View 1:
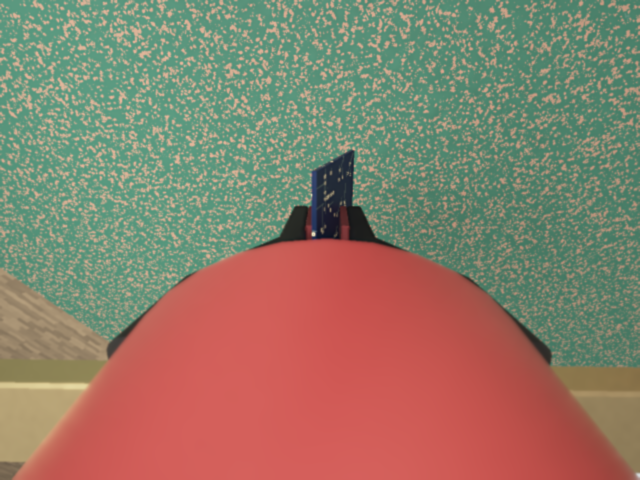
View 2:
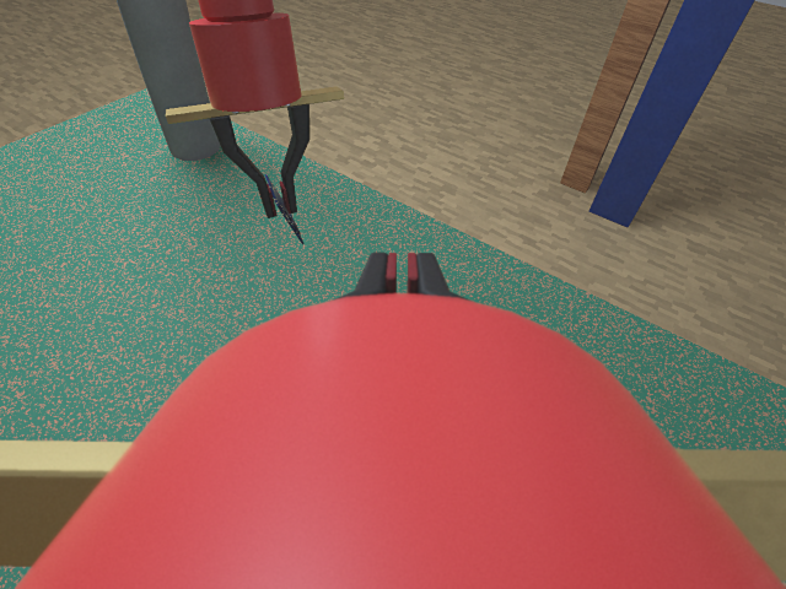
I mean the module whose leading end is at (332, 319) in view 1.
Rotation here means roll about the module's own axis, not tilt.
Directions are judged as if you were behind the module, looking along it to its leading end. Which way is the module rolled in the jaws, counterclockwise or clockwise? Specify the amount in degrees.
Clockwise, 20°

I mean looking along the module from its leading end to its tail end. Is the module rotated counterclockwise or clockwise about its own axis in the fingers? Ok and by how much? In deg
Counterclockwise, 20°

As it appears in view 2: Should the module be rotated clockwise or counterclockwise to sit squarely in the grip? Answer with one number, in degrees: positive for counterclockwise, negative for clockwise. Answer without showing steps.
-20

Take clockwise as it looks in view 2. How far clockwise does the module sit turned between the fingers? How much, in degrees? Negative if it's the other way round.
-20

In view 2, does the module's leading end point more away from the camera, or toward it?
Toward
